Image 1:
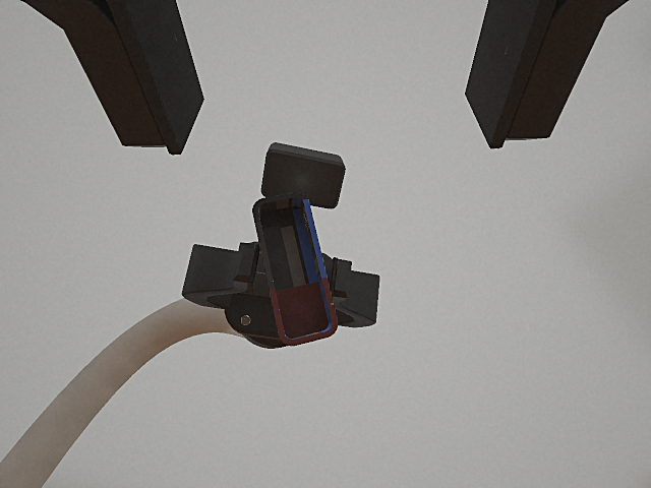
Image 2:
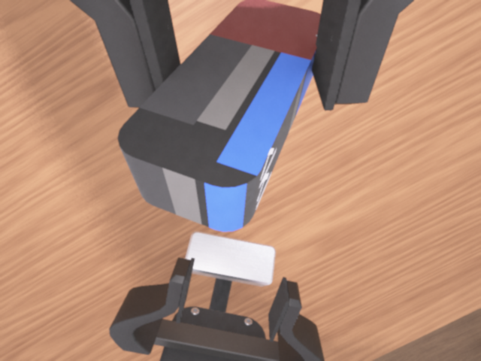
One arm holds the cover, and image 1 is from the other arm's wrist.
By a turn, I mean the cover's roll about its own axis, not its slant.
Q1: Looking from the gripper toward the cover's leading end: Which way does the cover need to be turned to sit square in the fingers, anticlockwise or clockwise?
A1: Anticlockwise
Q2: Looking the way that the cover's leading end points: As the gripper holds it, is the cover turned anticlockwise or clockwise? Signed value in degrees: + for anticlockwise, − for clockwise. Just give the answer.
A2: -22
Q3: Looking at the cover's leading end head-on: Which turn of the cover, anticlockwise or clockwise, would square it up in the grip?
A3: Clockwise
